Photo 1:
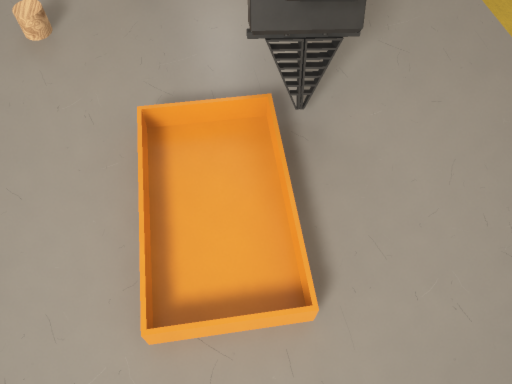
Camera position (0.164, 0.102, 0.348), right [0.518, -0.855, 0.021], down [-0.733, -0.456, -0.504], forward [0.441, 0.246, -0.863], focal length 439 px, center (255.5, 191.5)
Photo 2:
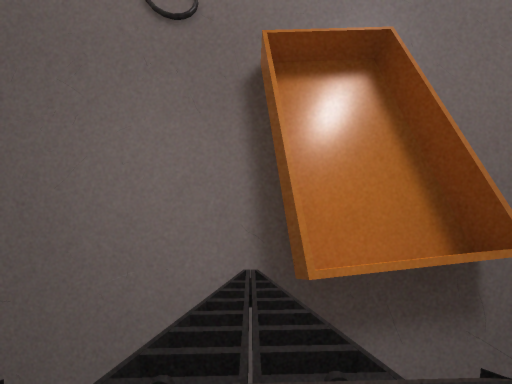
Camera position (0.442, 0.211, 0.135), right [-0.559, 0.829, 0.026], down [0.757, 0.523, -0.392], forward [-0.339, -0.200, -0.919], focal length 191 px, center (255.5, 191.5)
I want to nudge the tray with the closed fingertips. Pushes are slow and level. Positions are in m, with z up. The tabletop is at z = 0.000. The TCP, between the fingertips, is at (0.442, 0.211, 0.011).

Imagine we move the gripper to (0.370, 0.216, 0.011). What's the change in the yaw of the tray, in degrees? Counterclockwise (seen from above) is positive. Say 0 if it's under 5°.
12
